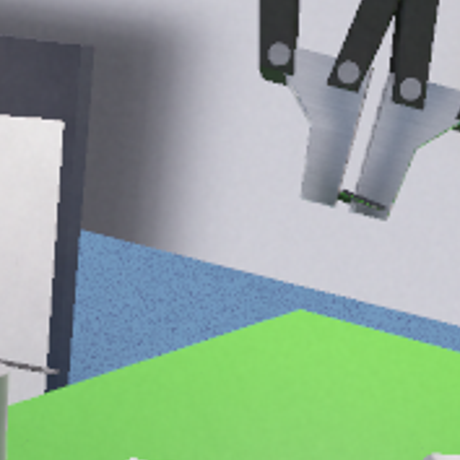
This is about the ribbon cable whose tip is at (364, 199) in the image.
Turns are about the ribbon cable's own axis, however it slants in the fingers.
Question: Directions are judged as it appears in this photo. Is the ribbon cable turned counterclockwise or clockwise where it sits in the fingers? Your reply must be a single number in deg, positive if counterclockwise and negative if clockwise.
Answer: -8
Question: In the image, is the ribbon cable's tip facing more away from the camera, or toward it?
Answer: toward
